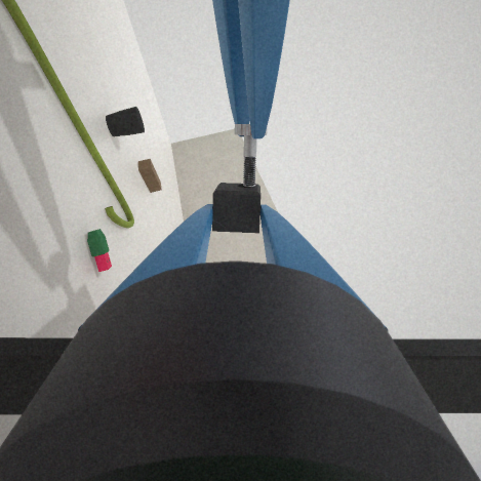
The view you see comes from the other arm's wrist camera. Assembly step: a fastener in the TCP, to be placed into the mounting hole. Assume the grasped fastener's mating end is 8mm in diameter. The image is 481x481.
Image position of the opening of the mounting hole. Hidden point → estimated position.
[244, 185]
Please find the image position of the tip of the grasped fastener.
[249, 185]
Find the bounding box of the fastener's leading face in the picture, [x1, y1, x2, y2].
[243, 184, 255, 186]
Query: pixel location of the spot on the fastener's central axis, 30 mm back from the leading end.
[250, 135]
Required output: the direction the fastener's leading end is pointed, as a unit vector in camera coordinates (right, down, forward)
[-0.02, 0.97, 0.22]
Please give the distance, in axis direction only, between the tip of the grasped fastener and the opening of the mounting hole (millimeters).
1.4 mm
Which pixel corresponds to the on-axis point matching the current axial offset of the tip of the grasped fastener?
[244, 183]
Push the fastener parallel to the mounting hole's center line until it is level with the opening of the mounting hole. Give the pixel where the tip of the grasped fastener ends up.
[249, 187]
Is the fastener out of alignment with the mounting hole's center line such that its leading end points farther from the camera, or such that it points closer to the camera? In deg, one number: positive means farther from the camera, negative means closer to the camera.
0
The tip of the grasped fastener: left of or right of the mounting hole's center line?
Right
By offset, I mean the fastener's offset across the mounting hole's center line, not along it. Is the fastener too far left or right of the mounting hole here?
right
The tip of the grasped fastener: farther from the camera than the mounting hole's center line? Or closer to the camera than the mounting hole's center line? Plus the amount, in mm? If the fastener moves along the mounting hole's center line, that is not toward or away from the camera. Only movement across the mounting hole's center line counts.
Hard to tell from this view: somewhere between 11.0 mm closer and 2.0 mm farther. A closer look or another angle would help.
